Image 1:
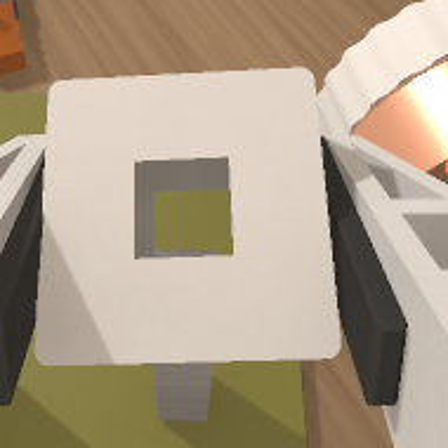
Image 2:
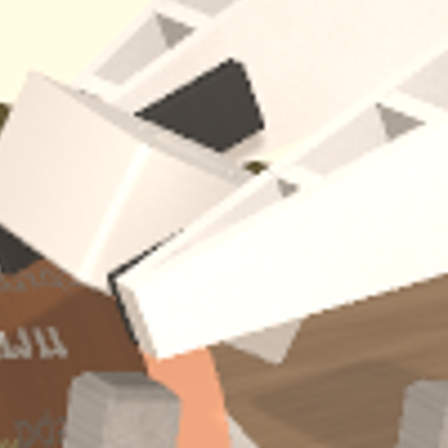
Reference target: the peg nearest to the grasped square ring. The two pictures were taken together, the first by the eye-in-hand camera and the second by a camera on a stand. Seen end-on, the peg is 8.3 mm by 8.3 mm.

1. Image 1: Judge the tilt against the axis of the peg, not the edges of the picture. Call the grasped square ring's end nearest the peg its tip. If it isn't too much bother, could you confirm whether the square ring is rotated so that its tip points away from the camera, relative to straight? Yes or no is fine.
Yes

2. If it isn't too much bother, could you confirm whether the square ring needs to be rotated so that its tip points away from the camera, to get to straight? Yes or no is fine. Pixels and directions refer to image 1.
No

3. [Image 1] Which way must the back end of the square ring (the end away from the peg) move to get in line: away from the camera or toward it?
Away from the camera

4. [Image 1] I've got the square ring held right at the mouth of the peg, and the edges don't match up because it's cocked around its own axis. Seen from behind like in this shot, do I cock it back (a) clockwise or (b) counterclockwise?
a

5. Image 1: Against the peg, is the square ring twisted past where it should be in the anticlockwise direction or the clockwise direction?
anticlockwise

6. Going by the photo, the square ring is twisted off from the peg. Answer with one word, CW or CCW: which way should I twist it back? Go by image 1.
CW

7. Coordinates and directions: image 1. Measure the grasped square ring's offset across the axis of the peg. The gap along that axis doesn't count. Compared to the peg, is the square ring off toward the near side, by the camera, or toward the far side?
Toward the far side, 1.4 mm.

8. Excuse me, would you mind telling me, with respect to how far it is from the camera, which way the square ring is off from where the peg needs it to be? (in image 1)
Too far from the camera

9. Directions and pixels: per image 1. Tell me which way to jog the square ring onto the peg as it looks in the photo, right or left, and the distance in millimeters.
Left, 1.1 millimeters

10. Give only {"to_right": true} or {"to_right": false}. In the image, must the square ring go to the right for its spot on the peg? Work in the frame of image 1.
{"to_right": false}

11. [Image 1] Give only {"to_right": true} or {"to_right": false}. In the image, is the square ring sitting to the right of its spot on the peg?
{"to_right": true}

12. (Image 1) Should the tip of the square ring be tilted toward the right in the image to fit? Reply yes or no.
no
